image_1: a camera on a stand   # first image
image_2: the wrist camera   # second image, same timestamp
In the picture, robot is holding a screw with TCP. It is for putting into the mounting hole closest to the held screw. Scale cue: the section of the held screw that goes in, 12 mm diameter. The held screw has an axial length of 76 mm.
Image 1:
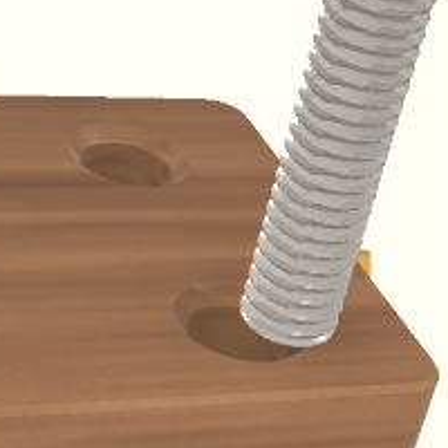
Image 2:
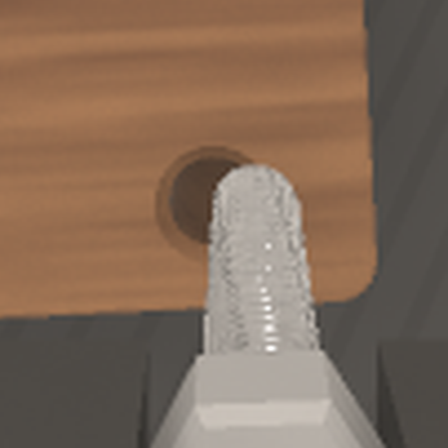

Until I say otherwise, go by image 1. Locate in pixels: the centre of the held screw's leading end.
[286, 319]
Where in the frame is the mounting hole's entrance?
[241, 321]
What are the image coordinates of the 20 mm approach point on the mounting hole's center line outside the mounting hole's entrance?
[282, 174]
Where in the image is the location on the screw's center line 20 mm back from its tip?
[328, 175]
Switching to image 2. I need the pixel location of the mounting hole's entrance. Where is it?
[213, 205]
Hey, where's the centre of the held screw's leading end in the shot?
[255, 206]
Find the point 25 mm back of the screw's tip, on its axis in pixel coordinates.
[258, 277]
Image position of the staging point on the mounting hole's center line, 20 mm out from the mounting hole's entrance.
[212, 256]
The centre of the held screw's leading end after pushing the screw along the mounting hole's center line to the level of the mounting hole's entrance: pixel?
[255, 206]
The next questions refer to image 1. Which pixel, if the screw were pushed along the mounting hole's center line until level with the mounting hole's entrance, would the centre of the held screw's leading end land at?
[286, 321]
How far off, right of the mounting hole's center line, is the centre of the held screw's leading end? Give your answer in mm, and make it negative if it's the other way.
+5
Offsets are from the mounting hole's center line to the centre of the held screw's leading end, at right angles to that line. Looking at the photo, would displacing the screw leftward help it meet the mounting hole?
Yes
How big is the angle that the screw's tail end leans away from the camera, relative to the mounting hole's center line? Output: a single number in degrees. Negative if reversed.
-1
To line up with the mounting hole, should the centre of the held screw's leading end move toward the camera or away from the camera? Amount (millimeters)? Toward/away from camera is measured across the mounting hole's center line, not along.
3 mm toward
